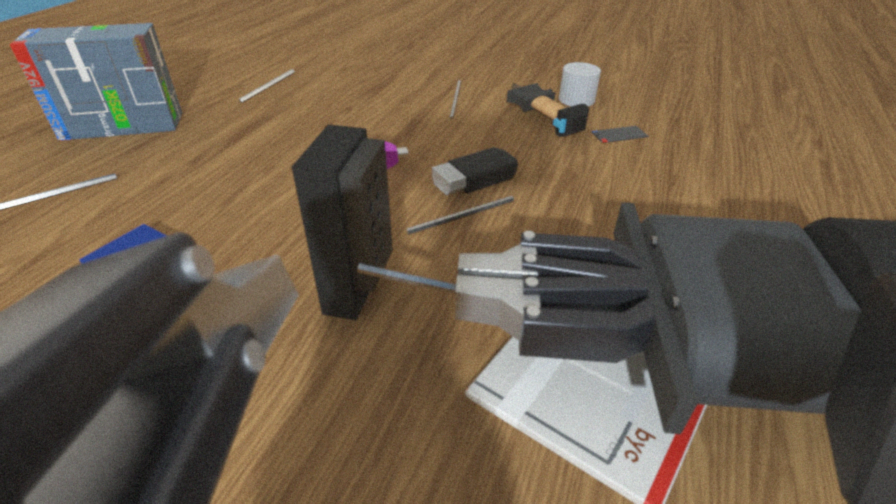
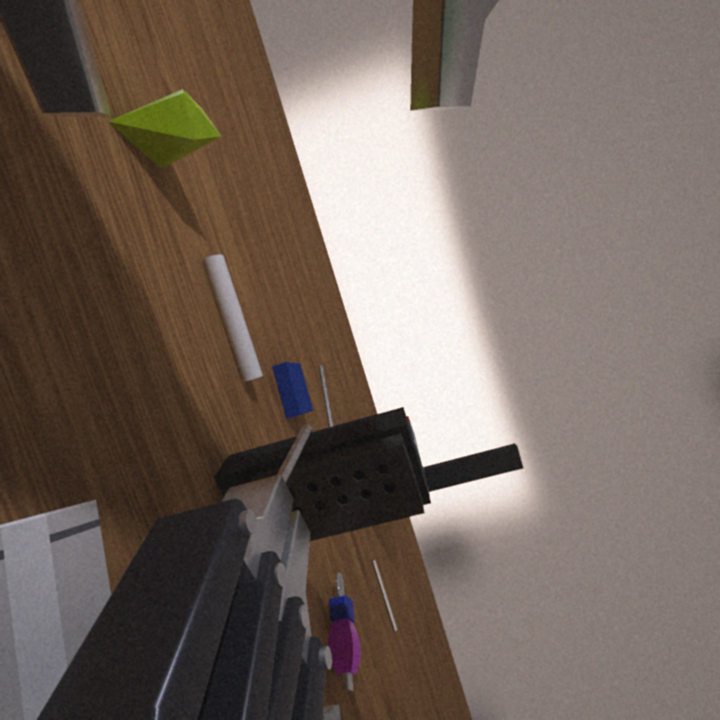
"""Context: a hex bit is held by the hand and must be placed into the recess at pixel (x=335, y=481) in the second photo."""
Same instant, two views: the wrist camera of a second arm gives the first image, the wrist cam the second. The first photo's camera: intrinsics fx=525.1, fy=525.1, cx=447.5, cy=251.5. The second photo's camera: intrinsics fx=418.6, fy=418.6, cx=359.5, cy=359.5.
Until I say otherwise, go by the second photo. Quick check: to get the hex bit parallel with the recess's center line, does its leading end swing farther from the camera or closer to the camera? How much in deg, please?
12.2 degrees farther
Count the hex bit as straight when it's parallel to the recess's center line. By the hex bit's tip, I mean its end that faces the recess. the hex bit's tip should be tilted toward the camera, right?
no
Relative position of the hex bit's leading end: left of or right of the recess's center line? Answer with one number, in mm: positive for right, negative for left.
-14.5
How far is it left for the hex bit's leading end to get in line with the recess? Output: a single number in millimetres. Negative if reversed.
-14.5
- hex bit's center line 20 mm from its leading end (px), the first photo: (408, 278)
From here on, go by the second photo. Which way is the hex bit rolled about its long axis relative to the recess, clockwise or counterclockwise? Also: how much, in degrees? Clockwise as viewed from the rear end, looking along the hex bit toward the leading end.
0.6 degrees clockwise
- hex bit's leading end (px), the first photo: (358, 267)
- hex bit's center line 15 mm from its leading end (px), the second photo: (293, 455)
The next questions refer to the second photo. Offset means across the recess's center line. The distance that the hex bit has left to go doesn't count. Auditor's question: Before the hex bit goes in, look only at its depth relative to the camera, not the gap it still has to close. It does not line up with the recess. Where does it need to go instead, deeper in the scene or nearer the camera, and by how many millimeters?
Deeper in the scene, 20.3 mm
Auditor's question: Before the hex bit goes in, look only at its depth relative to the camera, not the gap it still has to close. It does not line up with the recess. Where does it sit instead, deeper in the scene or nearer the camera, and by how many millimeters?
Nearer the camera, 20.3 mm
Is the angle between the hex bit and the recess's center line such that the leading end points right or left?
right
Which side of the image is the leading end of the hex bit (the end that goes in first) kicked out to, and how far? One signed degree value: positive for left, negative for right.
-6.5°
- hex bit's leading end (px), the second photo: (307, 428)
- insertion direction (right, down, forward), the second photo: [0.04, -0.29, 0.96]
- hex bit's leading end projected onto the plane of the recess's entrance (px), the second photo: (308, 425)
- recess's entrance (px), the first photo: (373, 226)
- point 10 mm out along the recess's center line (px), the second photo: (332, 497)
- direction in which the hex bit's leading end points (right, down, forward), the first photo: [-0.97, -0.22, -0.07]
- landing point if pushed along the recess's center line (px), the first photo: (353, 266)
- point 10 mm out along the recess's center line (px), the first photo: (396, 229)
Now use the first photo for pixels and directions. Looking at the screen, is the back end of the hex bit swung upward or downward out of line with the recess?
downward
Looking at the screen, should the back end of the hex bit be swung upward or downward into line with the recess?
upward
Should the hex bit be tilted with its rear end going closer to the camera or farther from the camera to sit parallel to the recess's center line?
closer
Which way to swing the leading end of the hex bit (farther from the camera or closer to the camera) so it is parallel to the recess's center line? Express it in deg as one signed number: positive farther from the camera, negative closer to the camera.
+13.1
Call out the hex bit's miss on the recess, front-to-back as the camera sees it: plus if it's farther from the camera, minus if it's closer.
-17.6 mm
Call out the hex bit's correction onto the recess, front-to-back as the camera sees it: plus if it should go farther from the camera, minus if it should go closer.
+17.6 mm
